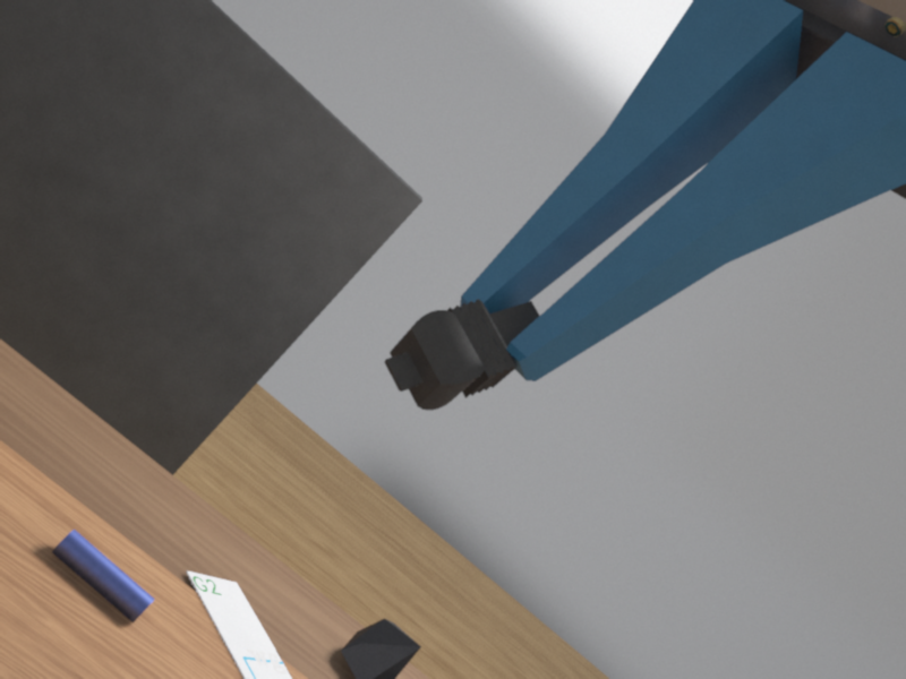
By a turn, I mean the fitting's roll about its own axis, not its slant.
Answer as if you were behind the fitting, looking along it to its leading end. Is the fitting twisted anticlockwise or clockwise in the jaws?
Anticlockwise
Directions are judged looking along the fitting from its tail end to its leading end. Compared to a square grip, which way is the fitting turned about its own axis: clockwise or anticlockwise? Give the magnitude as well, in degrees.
24° anticlockwise
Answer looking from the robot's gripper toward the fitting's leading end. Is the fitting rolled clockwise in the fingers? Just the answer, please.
No
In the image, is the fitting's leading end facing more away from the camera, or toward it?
Toward
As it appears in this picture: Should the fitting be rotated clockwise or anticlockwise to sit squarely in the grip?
Anticlockwise
